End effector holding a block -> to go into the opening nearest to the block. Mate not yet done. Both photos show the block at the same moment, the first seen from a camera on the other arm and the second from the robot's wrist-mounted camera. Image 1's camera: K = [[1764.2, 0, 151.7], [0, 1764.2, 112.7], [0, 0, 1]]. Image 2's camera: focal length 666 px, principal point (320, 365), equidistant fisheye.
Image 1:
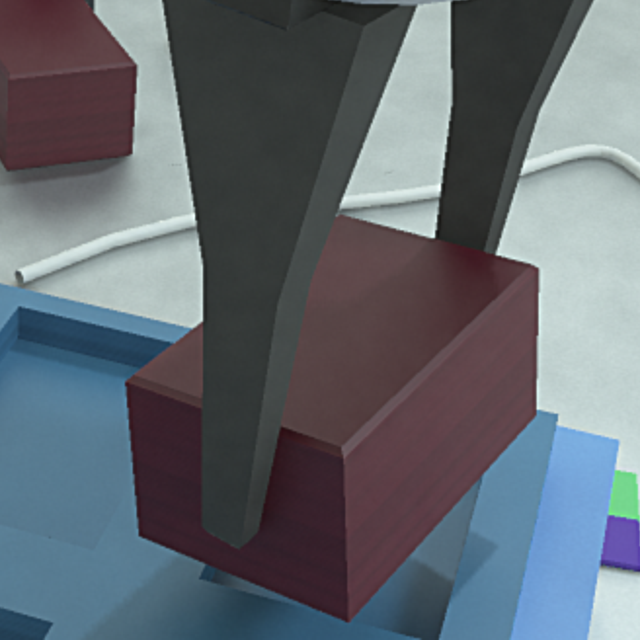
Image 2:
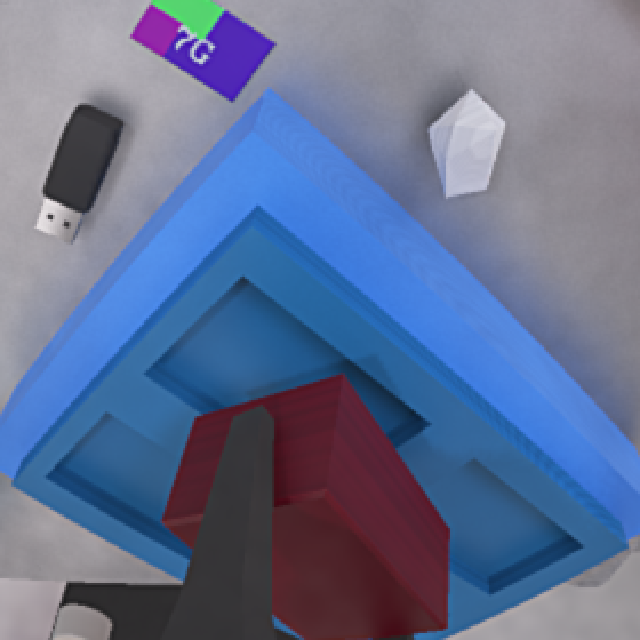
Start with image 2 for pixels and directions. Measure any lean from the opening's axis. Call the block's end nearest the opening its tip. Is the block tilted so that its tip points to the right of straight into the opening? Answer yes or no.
yes

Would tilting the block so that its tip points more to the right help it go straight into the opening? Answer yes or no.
no

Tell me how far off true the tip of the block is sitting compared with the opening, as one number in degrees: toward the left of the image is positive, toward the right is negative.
-5°

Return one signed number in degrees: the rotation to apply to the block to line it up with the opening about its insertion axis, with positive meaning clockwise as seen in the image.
-18

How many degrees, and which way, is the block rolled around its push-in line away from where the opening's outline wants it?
18° clockwise.

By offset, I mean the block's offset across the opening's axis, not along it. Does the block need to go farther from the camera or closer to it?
Closer to the camera, by 10.1 mm.

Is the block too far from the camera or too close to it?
Too far from the camera, by 10.1 mm.

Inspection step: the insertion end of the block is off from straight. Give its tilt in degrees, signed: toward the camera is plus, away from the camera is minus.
6°

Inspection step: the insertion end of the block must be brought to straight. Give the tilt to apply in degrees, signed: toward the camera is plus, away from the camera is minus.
-6°

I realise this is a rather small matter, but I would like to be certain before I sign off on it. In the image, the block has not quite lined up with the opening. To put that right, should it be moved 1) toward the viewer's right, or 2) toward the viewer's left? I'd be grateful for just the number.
2

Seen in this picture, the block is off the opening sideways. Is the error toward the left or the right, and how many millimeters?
Toward the right, 11.1 mm
